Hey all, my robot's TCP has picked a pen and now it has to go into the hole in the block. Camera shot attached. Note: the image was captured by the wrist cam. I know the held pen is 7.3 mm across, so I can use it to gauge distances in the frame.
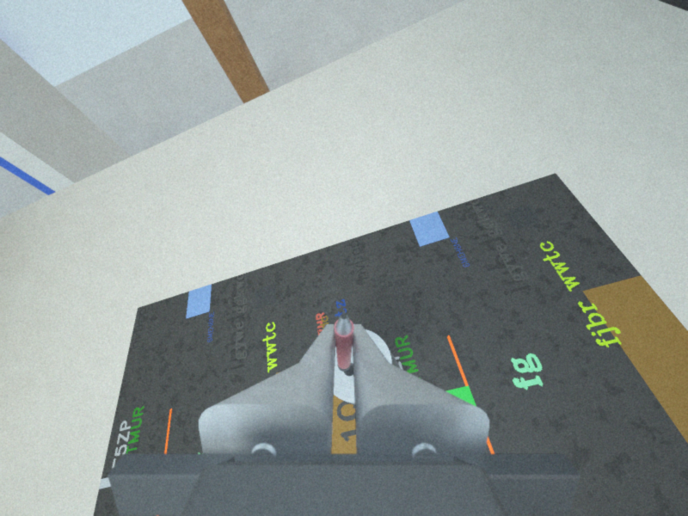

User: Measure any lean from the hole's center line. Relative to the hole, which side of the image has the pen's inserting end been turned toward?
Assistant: Left
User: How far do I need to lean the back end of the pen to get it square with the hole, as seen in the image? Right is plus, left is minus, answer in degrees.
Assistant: -16.0°
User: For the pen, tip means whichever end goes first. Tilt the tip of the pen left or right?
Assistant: Right
